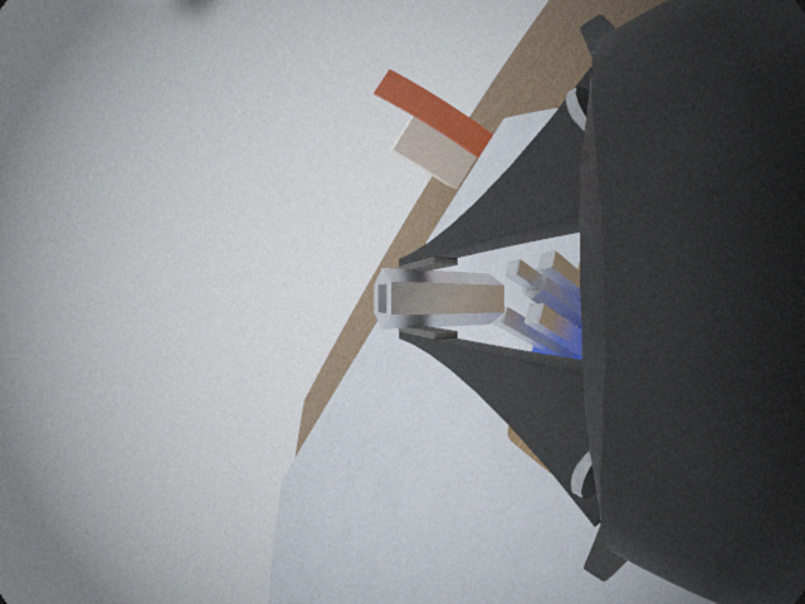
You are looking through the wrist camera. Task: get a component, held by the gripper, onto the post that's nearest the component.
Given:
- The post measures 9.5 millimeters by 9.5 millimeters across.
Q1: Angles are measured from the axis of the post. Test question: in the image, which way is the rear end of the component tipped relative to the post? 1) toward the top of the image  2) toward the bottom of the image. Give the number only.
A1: 2
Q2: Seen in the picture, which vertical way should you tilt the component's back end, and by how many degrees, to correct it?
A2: Up, 22°
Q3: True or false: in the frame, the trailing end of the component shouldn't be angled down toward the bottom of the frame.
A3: True
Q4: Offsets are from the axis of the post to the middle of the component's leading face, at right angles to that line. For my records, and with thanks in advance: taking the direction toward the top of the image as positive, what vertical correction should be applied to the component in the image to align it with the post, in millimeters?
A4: +4.4 mm
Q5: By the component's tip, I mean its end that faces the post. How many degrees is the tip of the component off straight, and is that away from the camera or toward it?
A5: 10°, away from the camera
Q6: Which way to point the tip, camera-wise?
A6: Toward the camera.
